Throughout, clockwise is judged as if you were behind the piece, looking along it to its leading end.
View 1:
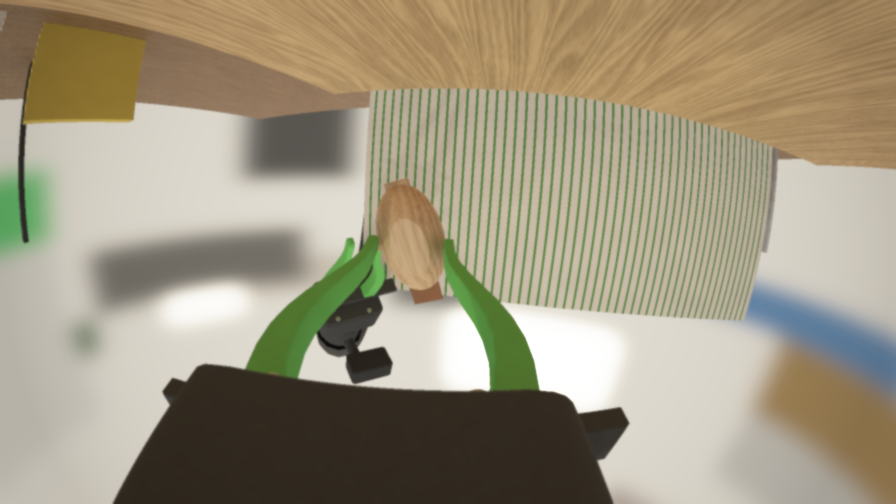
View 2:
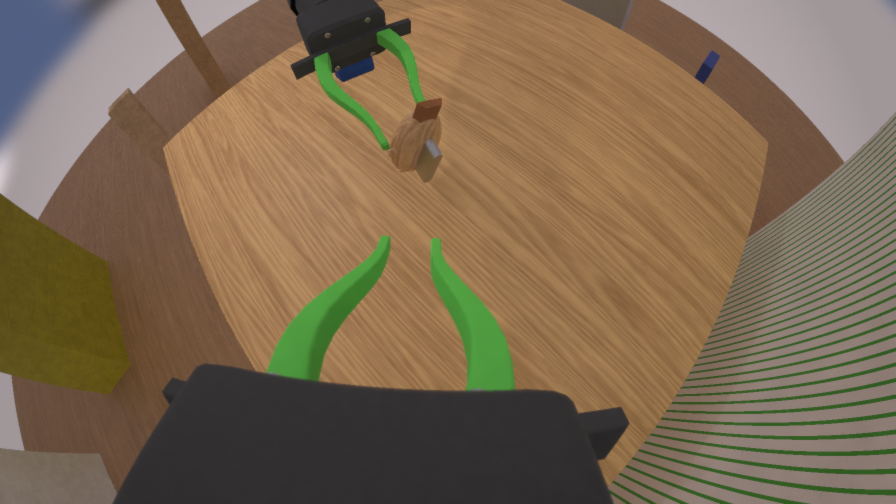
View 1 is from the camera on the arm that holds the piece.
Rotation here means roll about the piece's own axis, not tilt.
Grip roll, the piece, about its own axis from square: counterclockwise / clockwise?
Counterclockwise
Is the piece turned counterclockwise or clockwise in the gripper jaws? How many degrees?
Counterclockwise, 16°
